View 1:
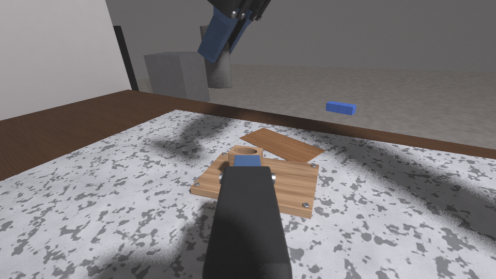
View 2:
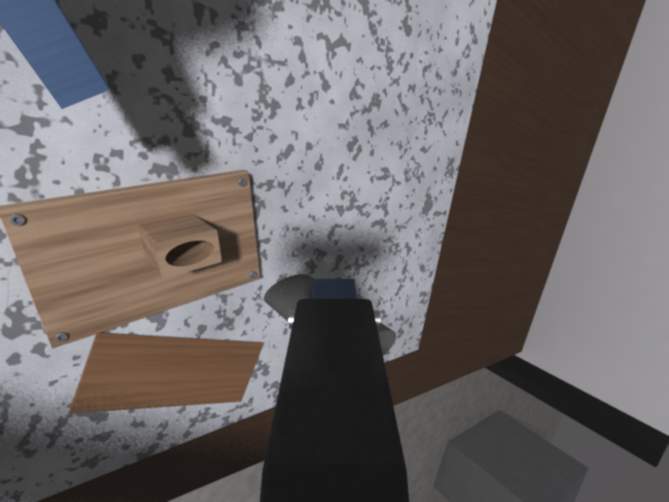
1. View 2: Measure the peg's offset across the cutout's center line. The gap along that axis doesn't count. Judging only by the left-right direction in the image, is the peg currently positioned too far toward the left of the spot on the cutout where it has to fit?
No

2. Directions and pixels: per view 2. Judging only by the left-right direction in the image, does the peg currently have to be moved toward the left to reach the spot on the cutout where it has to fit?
Yes

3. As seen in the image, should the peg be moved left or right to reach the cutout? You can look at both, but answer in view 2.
Left
